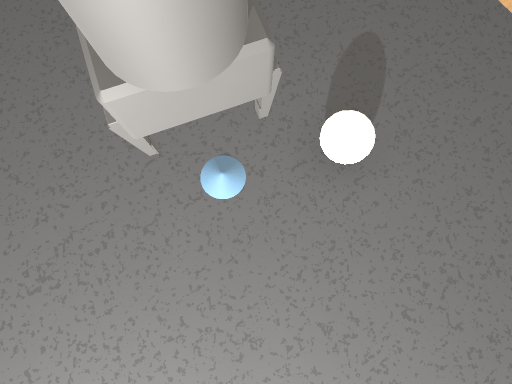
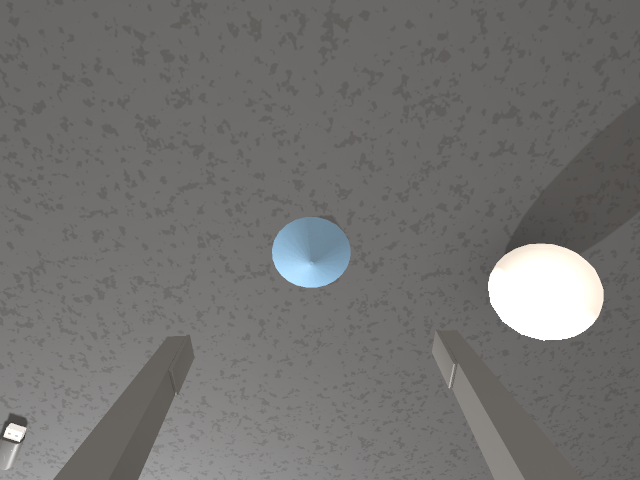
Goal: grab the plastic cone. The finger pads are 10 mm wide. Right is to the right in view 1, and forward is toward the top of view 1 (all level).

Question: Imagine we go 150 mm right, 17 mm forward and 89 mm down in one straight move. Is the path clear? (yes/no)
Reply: no
